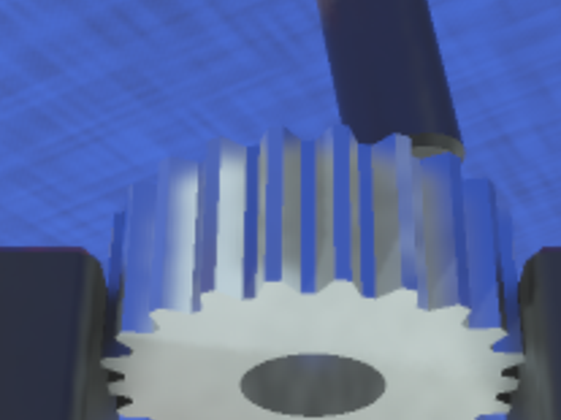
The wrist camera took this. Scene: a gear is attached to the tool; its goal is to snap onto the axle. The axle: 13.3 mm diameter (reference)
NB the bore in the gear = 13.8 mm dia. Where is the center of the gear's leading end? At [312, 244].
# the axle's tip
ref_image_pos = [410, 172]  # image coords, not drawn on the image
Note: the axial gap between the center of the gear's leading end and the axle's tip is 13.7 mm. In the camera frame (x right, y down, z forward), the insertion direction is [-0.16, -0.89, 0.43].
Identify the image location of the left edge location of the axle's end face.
[362, 182]

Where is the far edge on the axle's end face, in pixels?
[413, 195]

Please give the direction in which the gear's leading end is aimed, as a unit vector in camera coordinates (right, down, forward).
[0.00, -0.86, 0.51]

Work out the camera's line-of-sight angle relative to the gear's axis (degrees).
58

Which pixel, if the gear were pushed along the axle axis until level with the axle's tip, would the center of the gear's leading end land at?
[291, 129]

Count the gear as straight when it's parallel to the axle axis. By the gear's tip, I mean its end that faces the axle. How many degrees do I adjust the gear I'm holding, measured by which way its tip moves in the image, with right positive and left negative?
-8°

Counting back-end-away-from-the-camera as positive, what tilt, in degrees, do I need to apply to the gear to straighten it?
6 degrees

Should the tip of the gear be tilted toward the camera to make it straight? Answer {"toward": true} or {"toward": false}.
{"toward": true}

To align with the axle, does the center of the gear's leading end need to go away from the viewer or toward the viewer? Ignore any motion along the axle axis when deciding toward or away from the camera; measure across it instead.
Away

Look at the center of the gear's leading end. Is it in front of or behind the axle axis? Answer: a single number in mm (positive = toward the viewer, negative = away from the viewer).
+14
